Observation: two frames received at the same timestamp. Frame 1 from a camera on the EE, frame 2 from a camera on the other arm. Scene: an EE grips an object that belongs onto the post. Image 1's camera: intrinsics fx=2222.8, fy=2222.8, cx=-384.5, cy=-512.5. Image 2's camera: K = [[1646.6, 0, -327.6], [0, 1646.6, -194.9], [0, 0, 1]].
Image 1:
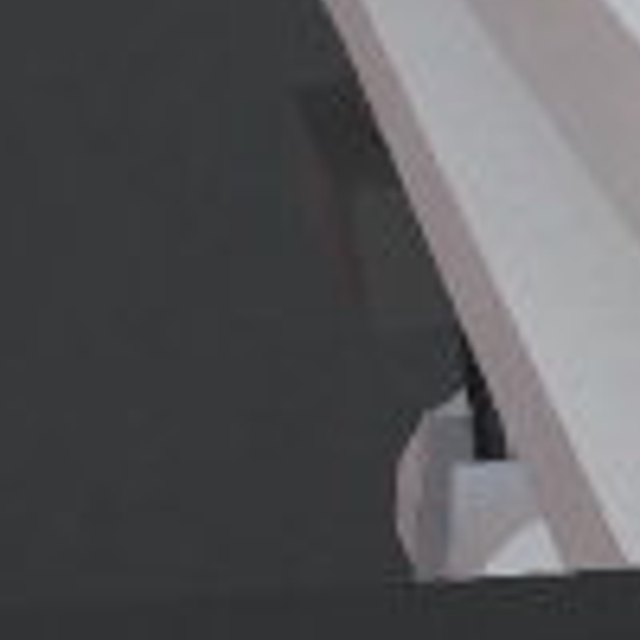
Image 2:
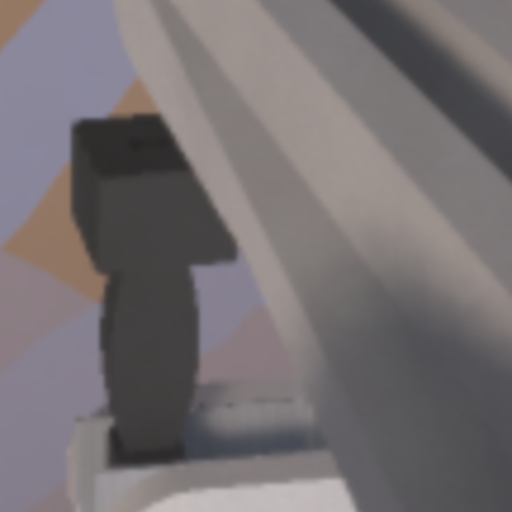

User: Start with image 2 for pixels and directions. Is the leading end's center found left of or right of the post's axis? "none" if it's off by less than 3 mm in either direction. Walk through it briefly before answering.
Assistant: Leading end at (155, 142), post at (190, 104)
Gap along the axis ≈ 7.6 mm
Pushed straight on, it lands at (156, 85)
Its miss has a component of 34.4 px left
Scale that way ≈ 9.22 px/mm
Offset = 34.4 / 9.22 = 3.7 mm
So: Left
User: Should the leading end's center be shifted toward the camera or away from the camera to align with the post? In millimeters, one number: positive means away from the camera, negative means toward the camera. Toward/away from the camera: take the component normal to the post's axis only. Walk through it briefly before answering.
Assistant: Image 2: leading end at (155, 142), post at (190, 104)
Image 1: leading end at (407, 263), post at (477, 349)
Let g be the gap along the axis, d the offset away from image 2's camera, and s the offset to the right in image 2
s ≈ -3.7 mm
In image 2 it looks 4.7 mm out along the axis: 0.85 g - 0.53 d - 0.01 s = 4.7
In image 1 it looks -4.9 mm across the axis (right is positive): -0.84 d + 0.54 s = -4.9
Solving: g = 7.6 mm, d = 3.5 mm
So: -3.5
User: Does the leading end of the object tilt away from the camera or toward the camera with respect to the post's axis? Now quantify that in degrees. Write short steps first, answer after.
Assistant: Leading end at (155, 142)
30 mm back along its center line: (149, 346)
If it were straight, that would be at (150, 349)
The difference has a component of 2.2 px away from the camera
At about 5.41 px/mm, that's 2.2 / 5.41 = 0.4 mm
Its rear end leans asin(0.4 / 30) = 1° that way, so its leading end points toward the camera
So: Toward, 1°
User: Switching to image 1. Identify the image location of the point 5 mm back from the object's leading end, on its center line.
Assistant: (399, 212)
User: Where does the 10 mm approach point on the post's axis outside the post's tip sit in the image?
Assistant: (465, 247)
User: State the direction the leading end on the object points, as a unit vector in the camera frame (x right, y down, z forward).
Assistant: [0.21, 0.95, 0.23]
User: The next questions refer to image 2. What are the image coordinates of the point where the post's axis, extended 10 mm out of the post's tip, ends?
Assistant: (188, 179)
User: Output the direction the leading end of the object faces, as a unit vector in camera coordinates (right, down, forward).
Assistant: [-0.09, -0.92, -0.38]
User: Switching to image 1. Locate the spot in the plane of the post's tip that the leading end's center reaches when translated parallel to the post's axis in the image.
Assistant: (416, 339)
